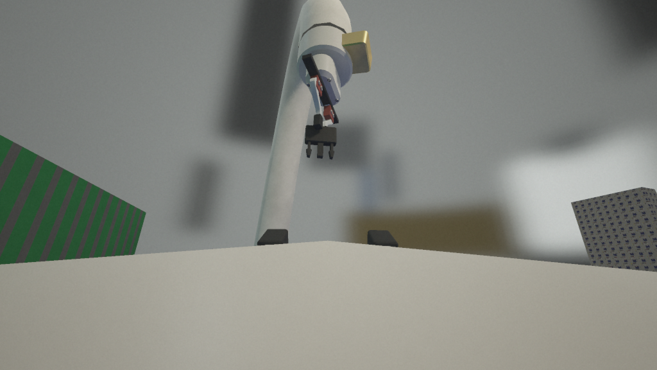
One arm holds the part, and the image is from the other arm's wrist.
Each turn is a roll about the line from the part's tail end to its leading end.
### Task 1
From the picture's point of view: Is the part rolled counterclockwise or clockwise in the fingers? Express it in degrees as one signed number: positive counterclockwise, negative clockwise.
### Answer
-24.0
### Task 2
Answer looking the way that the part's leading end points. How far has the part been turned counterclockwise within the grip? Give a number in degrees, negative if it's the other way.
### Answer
24.0
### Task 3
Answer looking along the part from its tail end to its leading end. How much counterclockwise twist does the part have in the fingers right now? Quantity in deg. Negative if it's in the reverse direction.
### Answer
24.0
